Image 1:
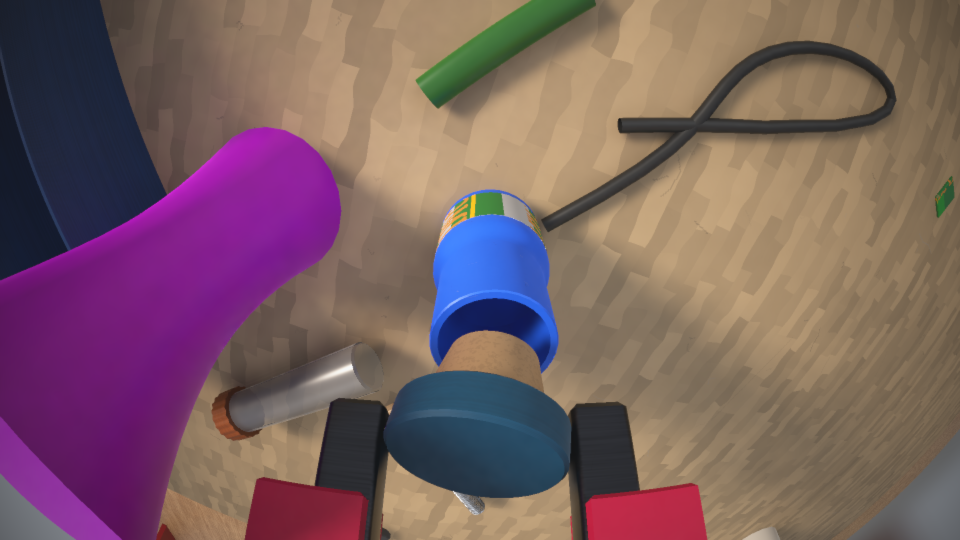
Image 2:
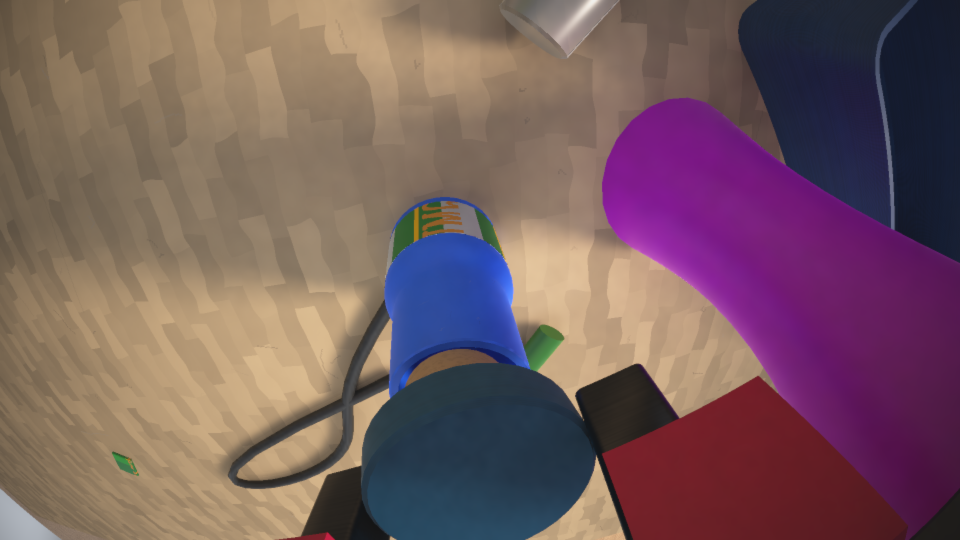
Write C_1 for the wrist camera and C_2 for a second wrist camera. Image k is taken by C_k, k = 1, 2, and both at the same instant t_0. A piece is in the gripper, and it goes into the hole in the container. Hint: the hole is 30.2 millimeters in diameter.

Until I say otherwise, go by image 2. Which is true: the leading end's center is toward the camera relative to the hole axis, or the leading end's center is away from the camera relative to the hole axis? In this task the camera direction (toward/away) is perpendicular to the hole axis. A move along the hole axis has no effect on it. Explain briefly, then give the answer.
Image 2: leading end at x=456, y=394, hole at x=461, y=393
Image 1: leading end at x=493, y=362, hole at x=494, y=346
Let g be the gap along the axis, d the offset away from image 2's camera, and s the offset to the right in image 2
s ≈ -1.1 mm
In image 2 it looks 0.2 mm out along the axis: 0.76 g + 0.65 d = 0.2
In image 1 it looks 4.4 mm out along the axis: 0.63 g - 0.71 d - 0.32 s = 4.4
Solving: g = 2.9 mm, d = -3.1 mm
Final answer: Toward
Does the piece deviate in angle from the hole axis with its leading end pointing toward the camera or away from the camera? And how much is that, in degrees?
Away, 12°
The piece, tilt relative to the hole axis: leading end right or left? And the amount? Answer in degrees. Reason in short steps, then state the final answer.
Leading end at x=456, y=394
30 mm back along its center line: x=485, y=493
If it were straight, that would be at x=472, y=513
The difference has a component of 15.1 px right
At about 5.67 px/mm, that's 15.1 / 5.67 = 2.7 mm
Its rear end leans asin(2.7 / 30) = 5° that way, so its leading end points left
Final answer: Left, 5°
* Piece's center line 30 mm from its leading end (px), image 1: x=473, y=463
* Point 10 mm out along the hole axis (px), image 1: x=494, y=371
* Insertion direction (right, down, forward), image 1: [0.01, -0.48, 0.88]
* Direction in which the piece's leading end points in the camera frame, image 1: [0.17, -0.60, 0.78]
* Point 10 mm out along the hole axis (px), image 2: x=466, y=426
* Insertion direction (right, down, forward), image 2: [-0.13, -0.53, 0.84]
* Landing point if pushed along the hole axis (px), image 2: x=455, y=385
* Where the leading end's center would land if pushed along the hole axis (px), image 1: x=493, y=355
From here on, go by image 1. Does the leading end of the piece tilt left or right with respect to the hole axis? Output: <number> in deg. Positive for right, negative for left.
10
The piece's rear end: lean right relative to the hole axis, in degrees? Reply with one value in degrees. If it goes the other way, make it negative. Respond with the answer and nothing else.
-10
